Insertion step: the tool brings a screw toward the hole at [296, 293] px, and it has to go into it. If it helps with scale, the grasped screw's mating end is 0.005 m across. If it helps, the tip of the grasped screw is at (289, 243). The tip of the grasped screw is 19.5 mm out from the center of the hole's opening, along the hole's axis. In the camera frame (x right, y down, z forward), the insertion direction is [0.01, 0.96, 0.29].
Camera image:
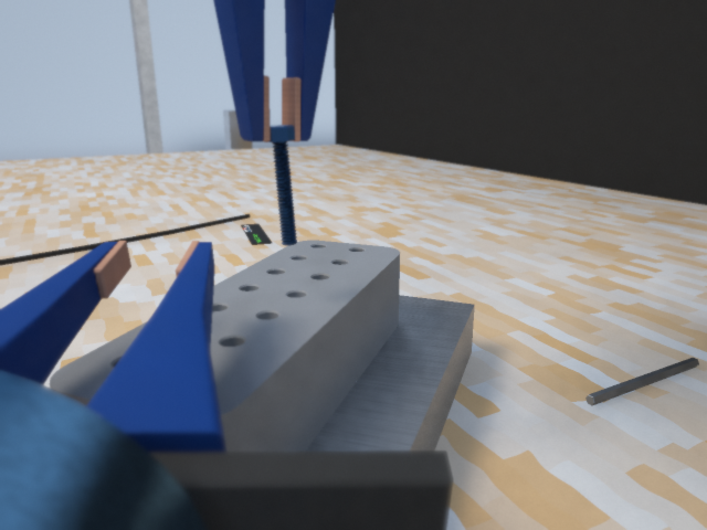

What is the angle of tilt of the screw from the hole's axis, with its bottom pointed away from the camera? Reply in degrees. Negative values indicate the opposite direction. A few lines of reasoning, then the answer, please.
If it were straight, the screw would be seen about 75° from end-on
It's seen about 74° from end-on
Its back end leans 75 - 74 = 1° toward the camera, so its bottom points away from the camera
Answer: 1
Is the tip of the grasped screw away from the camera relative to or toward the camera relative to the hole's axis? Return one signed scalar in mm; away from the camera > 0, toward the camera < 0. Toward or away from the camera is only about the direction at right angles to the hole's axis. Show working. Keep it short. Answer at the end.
Bottom at (289, 243), hole at (296, 293)
Gap along the axis ≈ 19.5 mm
Pushed straight in, it lands at (291, 302)
Its miss has a component of 8.4 px toward the camera
Scale that way ≈ 1.08 px/mm
Offset = 8.4 / 1.08 = 7.8 mm
Answer: -7.8
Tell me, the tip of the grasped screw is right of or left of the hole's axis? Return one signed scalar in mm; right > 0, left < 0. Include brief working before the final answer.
Bottom at (289, 243), hole at (296, 293)
Gap along the axis ≈ 19.5 mm
Pushed straight in, it lands at (291, 302)
Its miss has a component of 5.2 px left
Scale that way ≈ 3.08 px/mm
Offset = 5.2 / 3.08 = 1.7 mm
Answer: -1.7
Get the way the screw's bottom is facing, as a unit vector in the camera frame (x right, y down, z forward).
[0.05, 0.95, 0.31]
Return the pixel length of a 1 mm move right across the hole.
3.0
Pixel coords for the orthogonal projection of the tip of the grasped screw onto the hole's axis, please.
(294, 237)
